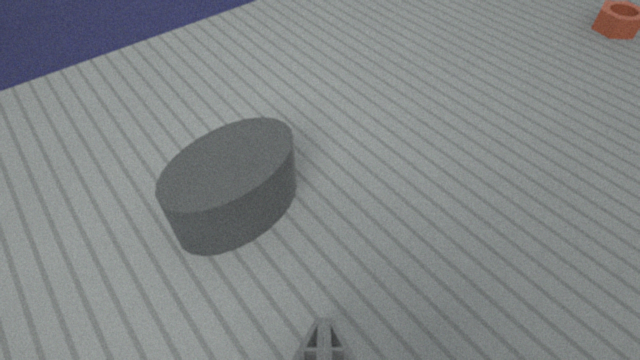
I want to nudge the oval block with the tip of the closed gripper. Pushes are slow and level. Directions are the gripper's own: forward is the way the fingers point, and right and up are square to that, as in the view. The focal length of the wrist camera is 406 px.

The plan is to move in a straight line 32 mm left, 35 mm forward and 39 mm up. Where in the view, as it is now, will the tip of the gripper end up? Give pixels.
(245, 202)

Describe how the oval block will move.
It slides along with almost no turn.
